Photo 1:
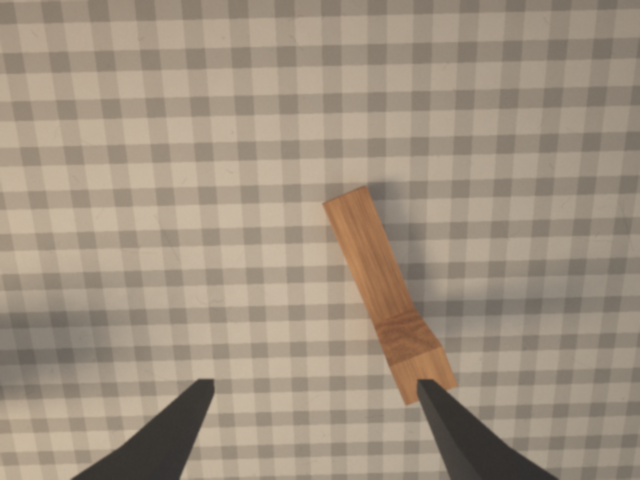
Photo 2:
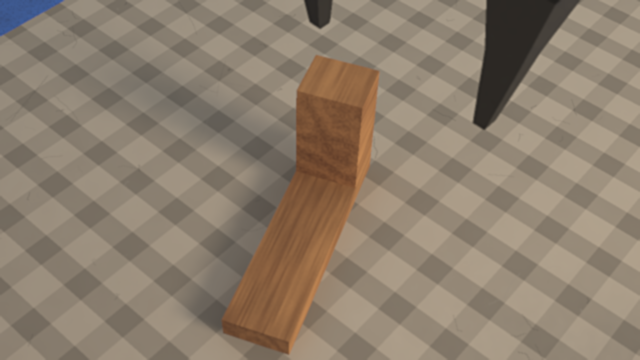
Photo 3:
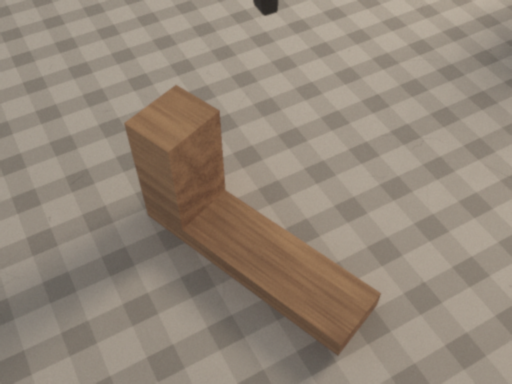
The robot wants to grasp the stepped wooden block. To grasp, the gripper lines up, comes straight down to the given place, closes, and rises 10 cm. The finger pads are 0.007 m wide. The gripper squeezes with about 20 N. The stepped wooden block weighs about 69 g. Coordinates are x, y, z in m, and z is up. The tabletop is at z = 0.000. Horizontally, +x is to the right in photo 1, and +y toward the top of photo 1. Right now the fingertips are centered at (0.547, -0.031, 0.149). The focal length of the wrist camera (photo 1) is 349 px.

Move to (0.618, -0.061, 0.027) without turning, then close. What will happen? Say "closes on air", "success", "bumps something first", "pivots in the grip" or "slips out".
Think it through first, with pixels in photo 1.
Open fingertips: (364, 322) and (465, 322)
Their height above the table: 0.027 m
Way in: clear.
The fingers overlap it by 0.046 m from their tips.
Width at the pads: 0.038 m
Once gripped, the pads press on it about 20° from head-on.
Weight: about 69 g
Center of mass: (392, 311), 0.014 m horizontally from the middle of where it's gripped
The pads can hold that.
Answer: success
